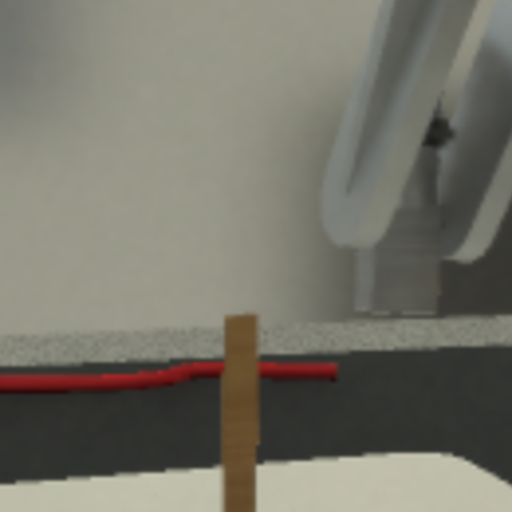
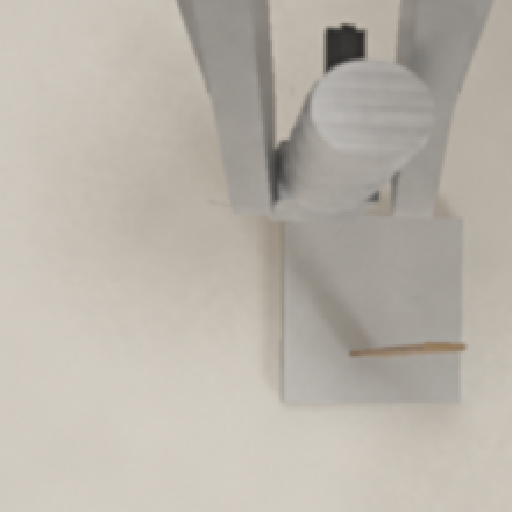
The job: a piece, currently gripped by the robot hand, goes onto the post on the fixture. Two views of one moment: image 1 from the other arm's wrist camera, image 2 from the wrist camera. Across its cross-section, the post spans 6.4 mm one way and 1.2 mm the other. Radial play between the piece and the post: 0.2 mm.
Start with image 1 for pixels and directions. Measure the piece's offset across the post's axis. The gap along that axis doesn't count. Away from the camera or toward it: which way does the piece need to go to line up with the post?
away

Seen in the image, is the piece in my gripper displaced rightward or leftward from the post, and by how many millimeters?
Rightward, 26 mm

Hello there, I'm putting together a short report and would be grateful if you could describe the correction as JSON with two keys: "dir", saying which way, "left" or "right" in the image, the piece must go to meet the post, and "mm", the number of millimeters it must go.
{"dir": "left", "mm": 26}

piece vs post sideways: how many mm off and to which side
26 mm, right
